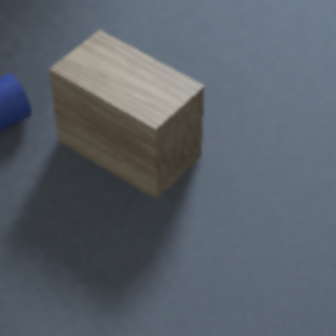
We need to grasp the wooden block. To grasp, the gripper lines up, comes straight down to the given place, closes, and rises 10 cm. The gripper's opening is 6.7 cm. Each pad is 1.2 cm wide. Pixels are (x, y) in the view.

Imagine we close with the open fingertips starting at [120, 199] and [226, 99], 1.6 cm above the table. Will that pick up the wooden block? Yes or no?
Yes
